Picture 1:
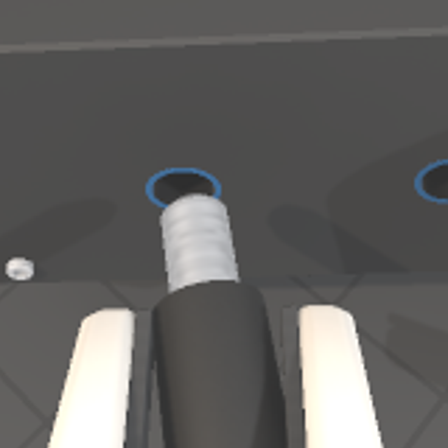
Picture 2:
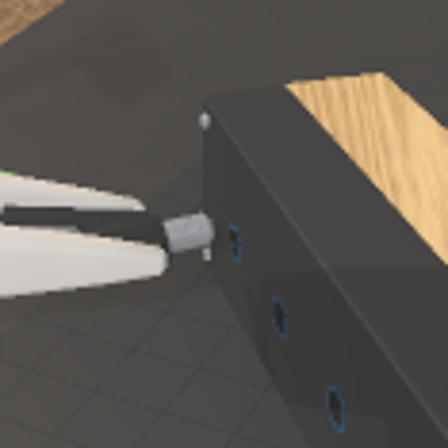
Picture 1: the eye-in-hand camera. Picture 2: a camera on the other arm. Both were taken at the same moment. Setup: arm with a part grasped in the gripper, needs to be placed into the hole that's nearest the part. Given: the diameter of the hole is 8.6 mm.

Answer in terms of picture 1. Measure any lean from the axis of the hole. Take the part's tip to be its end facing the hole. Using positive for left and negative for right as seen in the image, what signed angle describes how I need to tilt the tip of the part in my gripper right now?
-8°
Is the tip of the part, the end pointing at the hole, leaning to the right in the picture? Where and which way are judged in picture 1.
No
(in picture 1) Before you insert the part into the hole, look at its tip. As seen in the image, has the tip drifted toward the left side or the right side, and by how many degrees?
The left side, 8 degrees
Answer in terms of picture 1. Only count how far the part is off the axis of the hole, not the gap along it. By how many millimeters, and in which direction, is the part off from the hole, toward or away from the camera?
7.6 mm toward the camera
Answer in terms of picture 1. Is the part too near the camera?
Yes
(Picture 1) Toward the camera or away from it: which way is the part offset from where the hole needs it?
Toward
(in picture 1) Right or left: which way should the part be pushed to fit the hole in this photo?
It should be pushed to the left.
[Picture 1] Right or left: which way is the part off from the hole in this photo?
It's off to the right.
